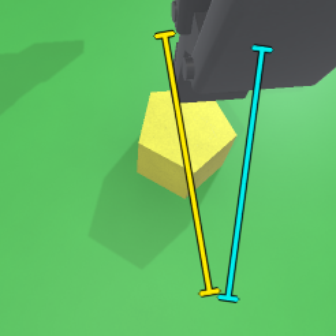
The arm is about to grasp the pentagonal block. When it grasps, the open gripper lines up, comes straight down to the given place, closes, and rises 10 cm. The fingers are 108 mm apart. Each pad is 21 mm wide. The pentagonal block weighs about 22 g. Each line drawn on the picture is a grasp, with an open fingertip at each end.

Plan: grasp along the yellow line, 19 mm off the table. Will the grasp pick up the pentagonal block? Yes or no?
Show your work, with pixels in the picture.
Open fingertips: (164, 34) and (209, 292)
Way in: clear.
The fingers overlap it by 9 mm from their tips.
Width at the pads: 34 mm
Once gripped, the pads press on it head-on.
Weight: about 22 g
Center of mass: (181, 141), 0 mm horizontally from the middle of where it's gripped
The pads can hold that.
Answer: Yes
